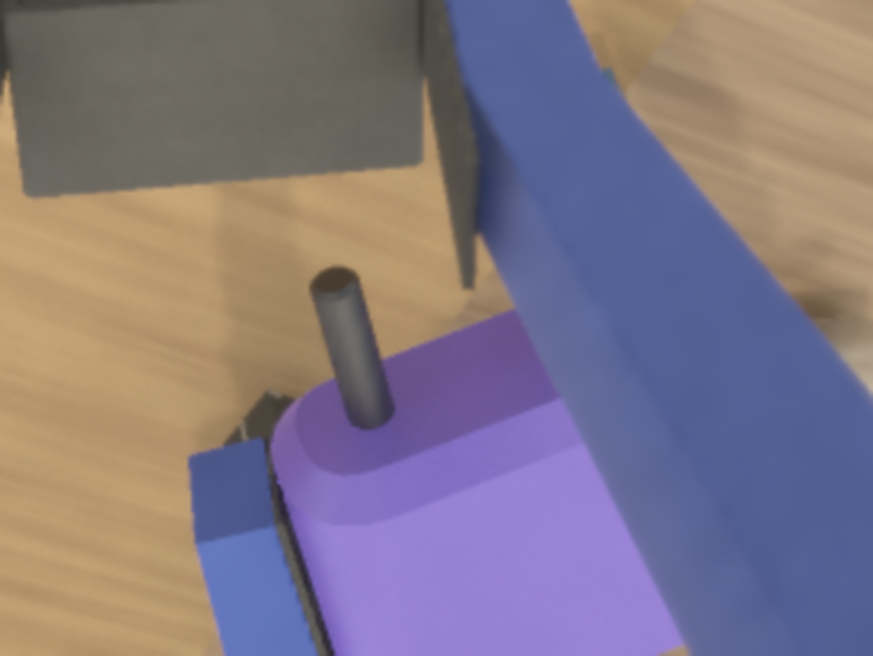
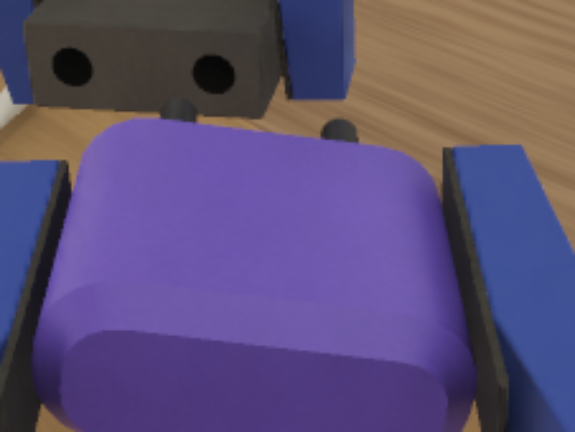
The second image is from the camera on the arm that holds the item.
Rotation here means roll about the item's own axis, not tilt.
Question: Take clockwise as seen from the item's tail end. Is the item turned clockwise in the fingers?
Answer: yes

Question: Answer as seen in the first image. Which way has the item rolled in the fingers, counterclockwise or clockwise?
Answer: counterclockwise

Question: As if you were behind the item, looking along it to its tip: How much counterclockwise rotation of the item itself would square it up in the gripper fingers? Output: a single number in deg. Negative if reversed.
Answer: +10
